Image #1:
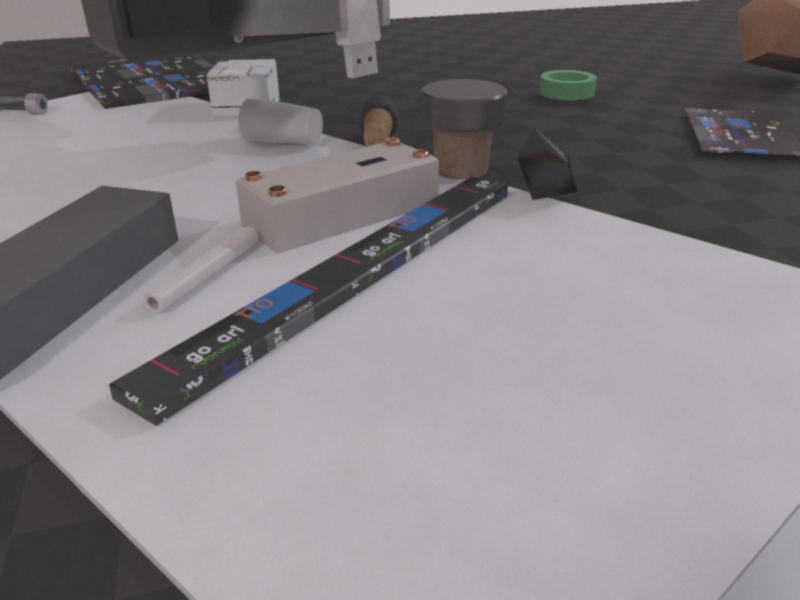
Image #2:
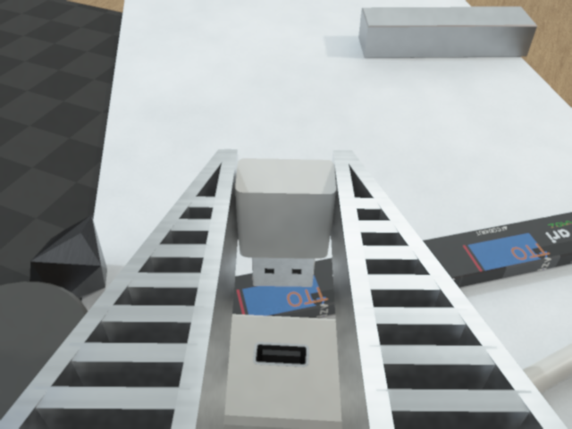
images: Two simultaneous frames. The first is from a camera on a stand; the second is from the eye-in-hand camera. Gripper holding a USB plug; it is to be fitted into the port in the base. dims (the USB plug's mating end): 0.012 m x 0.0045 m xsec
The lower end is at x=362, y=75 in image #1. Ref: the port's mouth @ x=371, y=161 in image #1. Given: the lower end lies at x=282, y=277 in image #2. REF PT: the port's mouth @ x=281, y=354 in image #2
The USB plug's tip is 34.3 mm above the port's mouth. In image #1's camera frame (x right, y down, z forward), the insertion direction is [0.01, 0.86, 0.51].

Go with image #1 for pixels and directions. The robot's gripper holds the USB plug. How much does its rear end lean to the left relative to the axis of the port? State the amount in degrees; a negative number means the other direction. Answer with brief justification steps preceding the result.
Lower end at x=362, y=75
20 mm back along its center line: x=356, y=20
If it were straight, that would be at x=360, y=20
The difference has a component of 4.1 px to the left
At about 2.65 px/mm, that's 4.1 / 2.65 = 1.5 mm
Its rear end leans asin(1.5 / 20) = 4° that way, so its lower end points to the right
So: 4
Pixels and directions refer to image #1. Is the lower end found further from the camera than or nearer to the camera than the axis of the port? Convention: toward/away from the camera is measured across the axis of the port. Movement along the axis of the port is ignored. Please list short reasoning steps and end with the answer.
Image #1: lower end at x=362, y=75, port at x=371, y=161
Image #2: lower end at x=282, y=277, port at x=281, y=354
Let g be the gap along the axis, d the offset away from image #1's camera, and s the offset to the right in image #1
s ≈ -2.2 mm
In image #1 it looks 33.2 mm out along the axis: 0.94 g + 0.33 d = 33.2
In image #2 it looks 15.2 mm out along the axis: 0.52 g - 0.68 d + 0.51 s = 15.2
Solving: g = 34.5 mm, d = 2.4 mm
So: further
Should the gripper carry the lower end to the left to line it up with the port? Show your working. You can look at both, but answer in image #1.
Lower end at x=362, y=75, port at x=371, y=161
Gap along the axis ≈ 34.3 mm
Pushed straight in, it lands at x=366, y=159
Its miss has a component of 5.3 px to the left
Scale that way ≈ 2.41 px/mm
Offset = 5.3 / 2.41 = 2.2 mm
So: no
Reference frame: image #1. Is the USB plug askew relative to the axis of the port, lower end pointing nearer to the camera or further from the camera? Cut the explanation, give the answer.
nearer
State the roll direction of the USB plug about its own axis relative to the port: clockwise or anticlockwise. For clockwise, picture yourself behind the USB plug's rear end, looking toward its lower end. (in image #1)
anticlockwise
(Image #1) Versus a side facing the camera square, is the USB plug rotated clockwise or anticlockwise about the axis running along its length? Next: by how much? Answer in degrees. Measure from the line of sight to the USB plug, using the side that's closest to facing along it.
35° anticlockwise
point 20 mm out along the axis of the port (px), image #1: x=369, y=113
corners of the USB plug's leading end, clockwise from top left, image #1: x=347, y=77, x=371, y=72, x=378, y=72, x=353, y=78
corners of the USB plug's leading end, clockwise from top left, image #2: x=253, y=267, x=311, y=268, x=312, y=287, x=252, y=286
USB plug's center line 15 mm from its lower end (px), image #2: x=284, y=232
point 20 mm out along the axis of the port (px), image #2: x=281, y=306
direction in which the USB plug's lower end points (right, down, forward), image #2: [-0.02, 0.64, 0.77]
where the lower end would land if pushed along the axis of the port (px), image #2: x=282, y=366
